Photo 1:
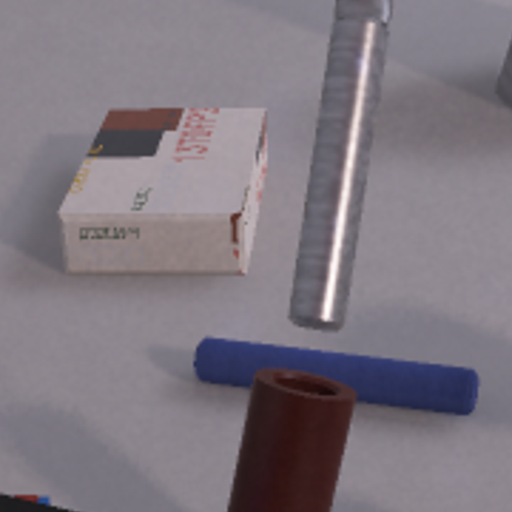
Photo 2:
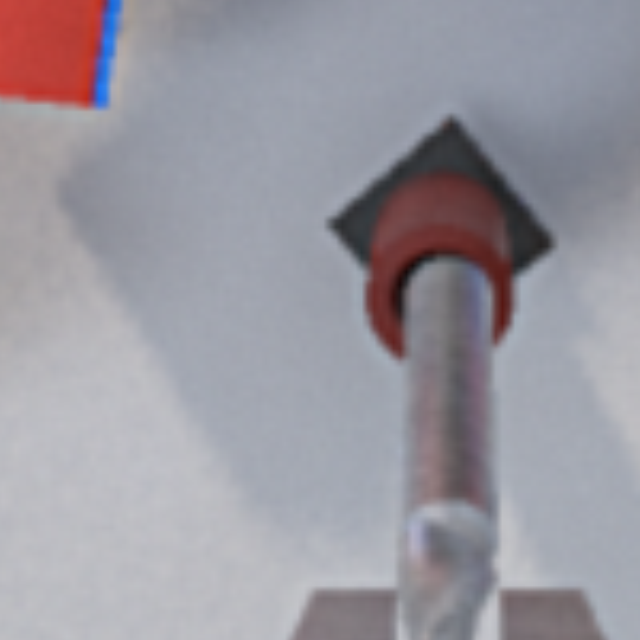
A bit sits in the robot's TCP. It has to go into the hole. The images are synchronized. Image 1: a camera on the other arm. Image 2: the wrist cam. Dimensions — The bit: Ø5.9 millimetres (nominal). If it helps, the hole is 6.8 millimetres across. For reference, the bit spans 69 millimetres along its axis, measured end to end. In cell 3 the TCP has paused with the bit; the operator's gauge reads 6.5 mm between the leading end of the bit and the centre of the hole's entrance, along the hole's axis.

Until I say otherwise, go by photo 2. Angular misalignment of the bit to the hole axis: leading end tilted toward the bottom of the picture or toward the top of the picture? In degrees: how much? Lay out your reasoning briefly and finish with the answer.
Leading end at (449, 291)
30 mm back along its center line: (448, 539)
If it were straight, that would be at (449, 397)
The difference has a component of 147.6 px toward the bottom of the picture
At about 16.68 px/mm, that's 147.6 / 16.68 = 8.8 mm
Its tail end leans asin(8.8 / 30) = 17° that way, so its leading end points toward the top of the picture
So: up, 17°
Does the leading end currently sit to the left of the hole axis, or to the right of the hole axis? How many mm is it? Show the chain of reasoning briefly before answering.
Leading end at (449, 291), hole at (439, 298)
Gap along the axis ≈ 6.5 mm
Pushed straight in, it lands at (449, 273)
Its miss has a component of 9.4 px right
Scale that way ≈ 13.62 px/mm
Offset = 9.4 / 13.62 = 0.7 mm
So: right, 0.7 mm
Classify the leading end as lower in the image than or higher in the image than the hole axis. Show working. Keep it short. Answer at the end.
Leading end at (449, 291), hole at (439, 298)
Gap along the axis ≈ 6.5 mm
Pushed straight in, it lands at (449, 273)
Its miss has a component of 25.1 px toward the top of the picture
Scale that way ≈ 13.38 px/mm
Offset = 25.1 / 13.38 = 1.9 mm
So: higher
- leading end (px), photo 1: (315, 327)
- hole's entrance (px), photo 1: (306, 383)
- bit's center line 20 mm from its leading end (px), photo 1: (345, 132)
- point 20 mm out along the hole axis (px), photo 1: (346, 194)
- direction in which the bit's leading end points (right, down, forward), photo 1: [-0.15, 0.99, 0.06]
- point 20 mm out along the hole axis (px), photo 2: (438, 362)
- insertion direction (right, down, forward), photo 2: [0.00, -0.13, 0.99]
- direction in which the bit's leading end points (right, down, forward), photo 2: [0.00, -0.42, 0.91]
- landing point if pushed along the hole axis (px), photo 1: (302, 387)
